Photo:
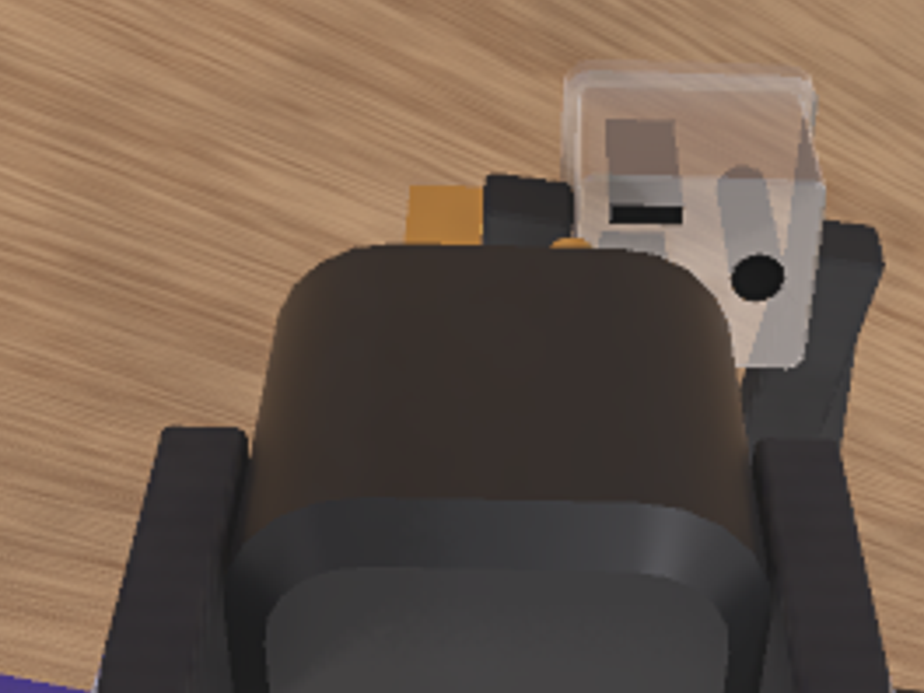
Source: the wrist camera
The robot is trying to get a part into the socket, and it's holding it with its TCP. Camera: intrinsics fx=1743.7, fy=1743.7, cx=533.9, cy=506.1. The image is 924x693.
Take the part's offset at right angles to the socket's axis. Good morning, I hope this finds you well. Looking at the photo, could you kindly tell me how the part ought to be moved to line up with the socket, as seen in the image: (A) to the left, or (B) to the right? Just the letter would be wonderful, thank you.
B
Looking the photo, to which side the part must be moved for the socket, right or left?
Right
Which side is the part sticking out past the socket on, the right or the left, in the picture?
left
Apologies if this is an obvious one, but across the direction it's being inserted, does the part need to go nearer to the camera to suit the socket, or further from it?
further
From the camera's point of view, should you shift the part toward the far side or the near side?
The far side
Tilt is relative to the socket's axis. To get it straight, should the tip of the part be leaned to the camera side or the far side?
Lean it 3° to the far side.
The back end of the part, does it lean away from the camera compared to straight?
Yes
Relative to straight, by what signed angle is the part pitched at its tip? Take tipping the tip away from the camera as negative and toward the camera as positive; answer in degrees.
+3°
